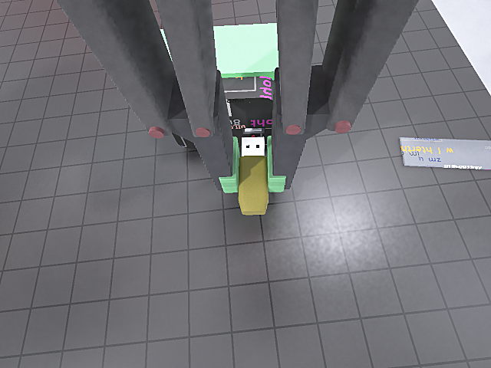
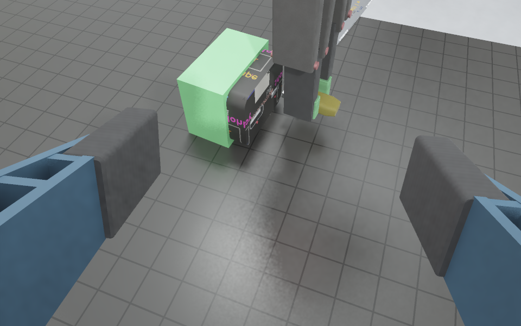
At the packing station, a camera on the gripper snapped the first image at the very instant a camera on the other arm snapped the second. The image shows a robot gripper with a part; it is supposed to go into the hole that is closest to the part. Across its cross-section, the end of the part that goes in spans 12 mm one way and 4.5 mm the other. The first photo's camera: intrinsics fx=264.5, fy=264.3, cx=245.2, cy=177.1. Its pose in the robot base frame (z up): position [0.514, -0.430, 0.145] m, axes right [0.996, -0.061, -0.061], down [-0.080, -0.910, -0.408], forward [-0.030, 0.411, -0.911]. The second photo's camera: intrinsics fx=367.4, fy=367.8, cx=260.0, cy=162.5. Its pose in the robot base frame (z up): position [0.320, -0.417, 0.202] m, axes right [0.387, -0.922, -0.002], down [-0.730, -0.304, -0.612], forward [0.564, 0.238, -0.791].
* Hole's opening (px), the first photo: (253, 130)
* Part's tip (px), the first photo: (252, 139)
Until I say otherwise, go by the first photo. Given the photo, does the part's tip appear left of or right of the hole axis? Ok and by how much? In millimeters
Left, 0.2 mm
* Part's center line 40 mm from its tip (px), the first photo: (253, 212)
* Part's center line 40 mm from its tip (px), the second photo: (337, 109)
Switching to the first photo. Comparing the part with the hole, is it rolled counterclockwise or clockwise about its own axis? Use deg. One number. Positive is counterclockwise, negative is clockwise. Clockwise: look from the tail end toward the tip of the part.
0
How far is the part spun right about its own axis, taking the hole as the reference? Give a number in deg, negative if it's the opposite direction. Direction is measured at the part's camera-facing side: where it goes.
0
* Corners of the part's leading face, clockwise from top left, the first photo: (241, 137), (264, 136), (264, 140), (242, 141)
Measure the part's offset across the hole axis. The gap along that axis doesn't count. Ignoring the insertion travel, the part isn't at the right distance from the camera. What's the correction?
Move it farther from the camera.
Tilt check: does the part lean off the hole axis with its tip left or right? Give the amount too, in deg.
0 degrees
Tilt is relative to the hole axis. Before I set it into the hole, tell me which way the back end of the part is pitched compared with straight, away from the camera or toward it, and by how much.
Away from the camera by 3°
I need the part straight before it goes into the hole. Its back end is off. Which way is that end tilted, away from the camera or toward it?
Away from the camera.
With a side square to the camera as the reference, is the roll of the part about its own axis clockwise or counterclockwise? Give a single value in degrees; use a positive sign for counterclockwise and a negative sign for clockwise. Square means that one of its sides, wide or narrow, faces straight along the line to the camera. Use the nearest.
2
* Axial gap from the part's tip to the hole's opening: 7.8 mm
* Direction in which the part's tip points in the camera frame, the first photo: [0.00, -0.93, 0.37]
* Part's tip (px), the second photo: (284, 90)
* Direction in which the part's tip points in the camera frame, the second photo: [-0.89, -0.38, 0.24]
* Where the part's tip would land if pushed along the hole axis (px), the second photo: (275, 86)
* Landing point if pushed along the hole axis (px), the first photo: (252, 126)
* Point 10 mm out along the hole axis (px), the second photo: (287, 94)
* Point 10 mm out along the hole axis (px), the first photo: (253, 146)
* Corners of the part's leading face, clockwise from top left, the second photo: (288, 82), (288, 87), (281, 97), (281, 92)
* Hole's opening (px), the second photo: (275, 90)
